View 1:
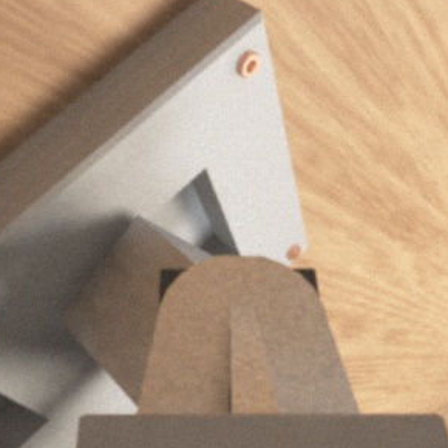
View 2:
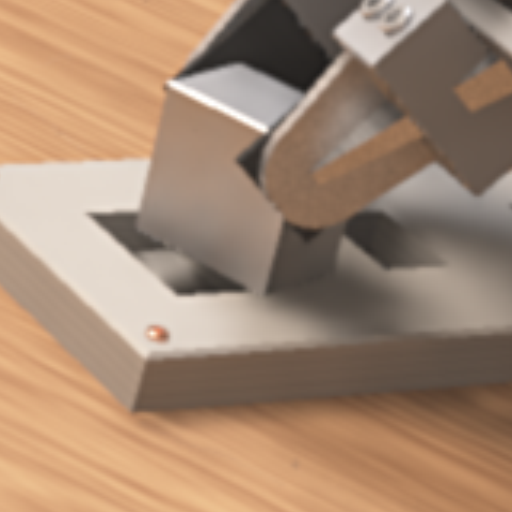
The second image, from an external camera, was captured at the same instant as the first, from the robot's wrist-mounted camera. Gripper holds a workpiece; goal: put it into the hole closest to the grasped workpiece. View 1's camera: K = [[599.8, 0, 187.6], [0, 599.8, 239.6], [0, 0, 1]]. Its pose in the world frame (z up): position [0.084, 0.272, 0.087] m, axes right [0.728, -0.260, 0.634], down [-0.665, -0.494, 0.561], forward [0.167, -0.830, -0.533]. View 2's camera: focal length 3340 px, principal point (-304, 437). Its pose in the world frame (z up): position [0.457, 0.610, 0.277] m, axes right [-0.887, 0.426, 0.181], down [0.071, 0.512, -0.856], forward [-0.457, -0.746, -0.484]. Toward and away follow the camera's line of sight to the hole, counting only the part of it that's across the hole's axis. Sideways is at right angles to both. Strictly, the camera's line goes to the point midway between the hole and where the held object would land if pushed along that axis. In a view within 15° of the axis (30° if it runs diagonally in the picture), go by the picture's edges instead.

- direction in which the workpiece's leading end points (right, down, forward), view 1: [-0.66, -0.56, 0.50]
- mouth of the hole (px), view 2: (180, 251)
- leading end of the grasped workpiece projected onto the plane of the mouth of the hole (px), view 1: (141, 279)
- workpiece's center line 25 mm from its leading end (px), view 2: (264, 124)
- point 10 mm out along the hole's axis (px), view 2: (194, 201)
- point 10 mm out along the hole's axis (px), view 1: (218, 288)
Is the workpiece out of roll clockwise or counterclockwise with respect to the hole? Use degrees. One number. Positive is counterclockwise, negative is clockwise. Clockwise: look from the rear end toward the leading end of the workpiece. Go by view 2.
17.6
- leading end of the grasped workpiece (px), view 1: (146, 284)
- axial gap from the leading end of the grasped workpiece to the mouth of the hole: 1 mm
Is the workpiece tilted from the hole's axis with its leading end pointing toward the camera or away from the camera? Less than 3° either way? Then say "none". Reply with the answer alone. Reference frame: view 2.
none
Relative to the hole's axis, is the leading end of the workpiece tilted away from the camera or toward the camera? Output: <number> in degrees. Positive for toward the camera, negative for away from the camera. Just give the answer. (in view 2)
0.4
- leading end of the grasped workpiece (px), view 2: (233, 251)
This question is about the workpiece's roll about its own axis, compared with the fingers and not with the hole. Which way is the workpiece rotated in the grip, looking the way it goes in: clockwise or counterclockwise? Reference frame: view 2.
counterclockwise
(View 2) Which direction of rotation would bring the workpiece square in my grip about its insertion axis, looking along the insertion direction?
Clockwise
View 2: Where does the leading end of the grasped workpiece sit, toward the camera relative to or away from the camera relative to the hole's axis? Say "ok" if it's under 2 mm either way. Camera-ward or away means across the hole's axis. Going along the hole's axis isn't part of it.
away
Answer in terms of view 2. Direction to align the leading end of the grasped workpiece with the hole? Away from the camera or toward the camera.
toward
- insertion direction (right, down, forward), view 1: [-0.63, -0.56, 0.53]
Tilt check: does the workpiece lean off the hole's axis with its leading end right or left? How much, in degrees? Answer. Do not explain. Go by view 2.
right, 2.1°
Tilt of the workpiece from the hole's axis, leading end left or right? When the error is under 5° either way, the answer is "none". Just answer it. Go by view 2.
none
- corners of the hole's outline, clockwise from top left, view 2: (85, 213), (184, 208), (278, 290), (177, 296)
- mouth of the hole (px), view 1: (182, 256)
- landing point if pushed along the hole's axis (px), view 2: (231, 258)
